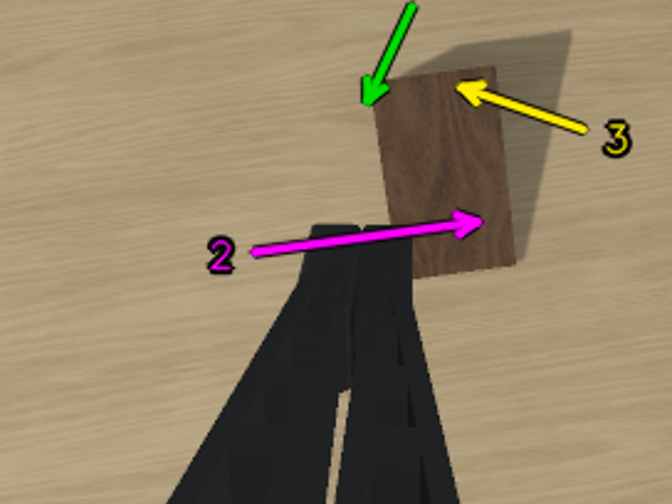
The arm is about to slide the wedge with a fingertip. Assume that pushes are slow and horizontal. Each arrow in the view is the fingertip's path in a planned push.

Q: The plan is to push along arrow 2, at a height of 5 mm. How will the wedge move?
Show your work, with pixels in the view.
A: The push goes from (254, 252) to (477, 222).
In the view, it goes mostly right.
The center of mass is at (441, 148).
The push's line passes below the center of mass.
Pushing right, below the center of mass, turns it counterclockwise.
Answer: It slides, and turns counterclockwise by about 50° (seen from above).
